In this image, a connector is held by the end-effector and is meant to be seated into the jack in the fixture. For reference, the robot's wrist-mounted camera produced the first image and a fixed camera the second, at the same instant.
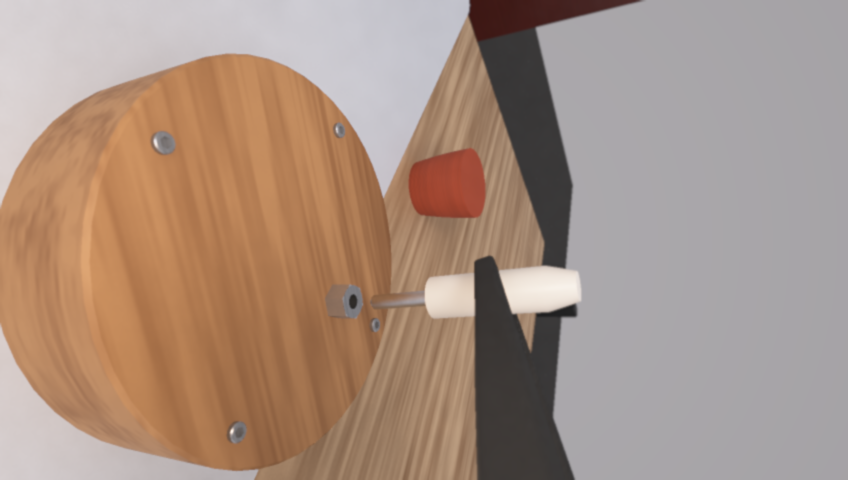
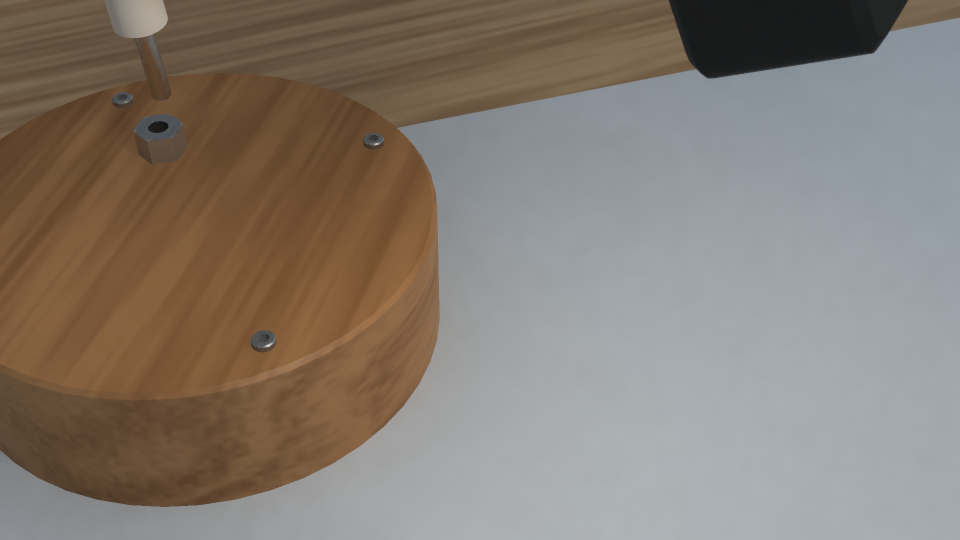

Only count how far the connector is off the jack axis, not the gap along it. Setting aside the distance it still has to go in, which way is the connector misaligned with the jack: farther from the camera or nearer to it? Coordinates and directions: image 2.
Nearer
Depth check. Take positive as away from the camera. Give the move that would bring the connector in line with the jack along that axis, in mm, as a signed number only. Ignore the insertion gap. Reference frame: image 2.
+2.4
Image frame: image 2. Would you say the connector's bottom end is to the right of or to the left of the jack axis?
right
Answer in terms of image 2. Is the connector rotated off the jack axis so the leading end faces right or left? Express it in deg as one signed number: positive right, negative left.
+4
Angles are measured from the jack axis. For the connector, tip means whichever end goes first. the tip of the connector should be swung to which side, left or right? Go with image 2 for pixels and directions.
left
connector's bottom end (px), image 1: [373, 302]
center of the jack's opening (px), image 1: [353, 301]
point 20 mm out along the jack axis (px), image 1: [415, 302]
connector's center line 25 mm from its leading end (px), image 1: [459, 295]
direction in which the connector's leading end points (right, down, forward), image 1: [-0.90, 0.12, 0.41]
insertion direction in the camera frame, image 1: [-0.89, 0.05, 0.44]
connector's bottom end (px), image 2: [162, 97]
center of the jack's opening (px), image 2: [158, 127]
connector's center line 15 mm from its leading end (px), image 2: [144, 35]
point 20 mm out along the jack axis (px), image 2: [141, 45]
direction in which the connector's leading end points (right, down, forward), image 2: [0.06, 0.71, 0.70]
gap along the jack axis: 0.0088 m
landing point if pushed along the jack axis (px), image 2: [169, 132]
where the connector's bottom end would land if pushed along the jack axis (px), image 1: [346, 302]
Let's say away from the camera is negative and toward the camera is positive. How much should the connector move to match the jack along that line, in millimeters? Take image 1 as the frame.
-3.1 mm
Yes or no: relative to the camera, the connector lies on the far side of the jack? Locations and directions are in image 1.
No
